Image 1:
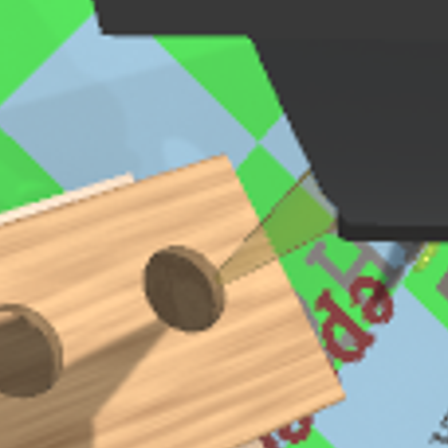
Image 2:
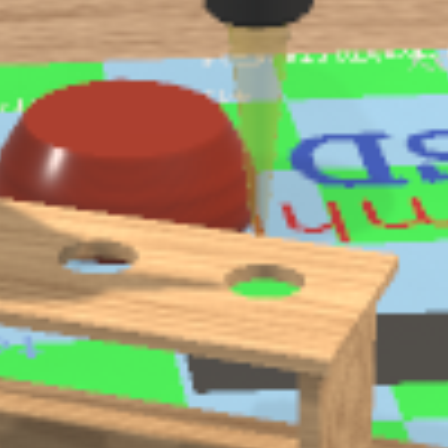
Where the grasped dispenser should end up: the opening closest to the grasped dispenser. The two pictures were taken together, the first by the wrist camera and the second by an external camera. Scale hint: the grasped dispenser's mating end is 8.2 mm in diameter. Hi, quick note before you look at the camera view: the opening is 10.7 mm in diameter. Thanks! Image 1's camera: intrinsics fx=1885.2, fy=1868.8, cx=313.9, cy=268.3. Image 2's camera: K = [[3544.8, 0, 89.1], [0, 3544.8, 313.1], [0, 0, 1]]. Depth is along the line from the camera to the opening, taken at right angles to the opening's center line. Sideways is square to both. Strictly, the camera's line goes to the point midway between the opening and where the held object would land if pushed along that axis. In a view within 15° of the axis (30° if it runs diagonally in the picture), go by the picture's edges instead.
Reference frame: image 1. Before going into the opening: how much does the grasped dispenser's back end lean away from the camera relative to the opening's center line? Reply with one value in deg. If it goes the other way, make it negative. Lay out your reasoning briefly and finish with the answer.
If it were straight, the grasped dispenser would be seen about 37° from end-on
It's seen about 36° from end-on
Its back end leans 37 - 36 = 1° nearer to the camera, so its tip points further from the camera
So: -1
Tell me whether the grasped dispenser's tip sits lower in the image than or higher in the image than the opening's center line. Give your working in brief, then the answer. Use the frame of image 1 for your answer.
Tip at (220, 279), opening at (184, 288)
Gap along the axis ≈ 7.3 mm
Pushed straight in, it lands at (188, 301)
Its miss has a component of 12.6 px toward the bottom of the picture
Scale that way ≈ 8.72 px/mm
Offset = 12.6 / 8.72 = 1.4 mm
So: lower
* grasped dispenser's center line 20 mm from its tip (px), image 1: (310, 209)
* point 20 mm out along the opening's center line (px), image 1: (274, 224)
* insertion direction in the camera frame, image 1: [-0.53, 0.35, 0.77]
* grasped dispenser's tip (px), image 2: (259, 234)
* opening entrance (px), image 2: (264, 281)
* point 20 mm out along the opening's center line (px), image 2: (266, 140)
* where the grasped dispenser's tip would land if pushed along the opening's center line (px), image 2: (258, 285)
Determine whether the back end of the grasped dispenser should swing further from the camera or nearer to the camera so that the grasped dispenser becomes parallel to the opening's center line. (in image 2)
nearer
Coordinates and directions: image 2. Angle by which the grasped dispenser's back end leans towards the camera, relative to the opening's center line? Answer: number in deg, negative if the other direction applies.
-2
